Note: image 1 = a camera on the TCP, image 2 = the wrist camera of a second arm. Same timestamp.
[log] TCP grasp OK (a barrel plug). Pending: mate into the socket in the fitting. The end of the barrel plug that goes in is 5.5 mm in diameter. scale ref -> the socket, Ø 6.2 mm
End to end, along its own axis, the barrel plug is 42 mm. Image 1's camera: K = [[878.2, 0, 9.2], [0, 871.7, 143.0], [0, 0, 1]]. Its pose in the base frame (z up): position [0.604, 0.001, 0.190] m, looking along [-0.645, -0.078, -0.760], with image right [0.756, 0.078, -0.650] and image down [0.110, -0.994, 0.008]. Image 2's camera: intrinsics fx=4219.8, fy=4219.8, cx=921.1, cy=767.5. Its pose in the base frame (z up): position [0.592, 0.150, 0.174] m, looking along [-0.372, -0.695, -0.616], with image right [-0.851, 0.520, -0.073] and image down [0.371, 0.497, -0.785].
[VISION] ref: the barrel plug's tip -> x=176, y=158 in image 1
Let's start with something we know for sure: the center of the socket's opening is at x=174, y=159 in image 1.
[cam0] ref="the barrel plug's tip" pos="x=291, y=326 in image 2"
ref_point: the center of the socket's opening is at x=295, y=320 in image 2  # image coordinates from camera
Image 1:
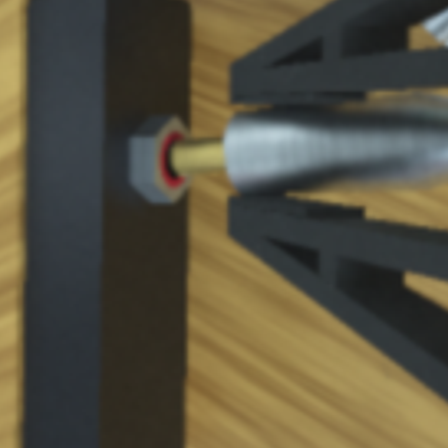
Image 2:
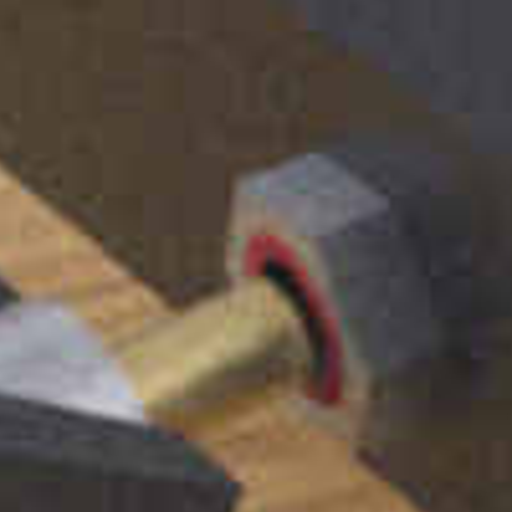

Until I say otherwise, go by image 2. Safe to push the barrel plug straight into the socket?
Not yet. Tilt the barrel plug's rear end 3° up in the image and 5° farther from the camera, pivoting on its tip. Then guide it straight in.
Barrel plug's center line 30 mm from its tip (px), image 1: x=382, y=143
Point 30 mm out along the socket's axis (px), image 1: x=380, y=167
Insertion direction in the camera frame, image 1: [-0.76, -0.02, 0.65]
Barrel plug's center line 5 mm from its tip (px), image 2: x=201, y=371
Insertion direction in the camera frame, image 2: [0.80, -0.41, 0.43]
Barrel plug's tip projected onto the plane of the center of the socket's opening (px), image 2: x=298, y=323
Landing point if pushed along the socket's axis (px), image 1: x=174, y=158
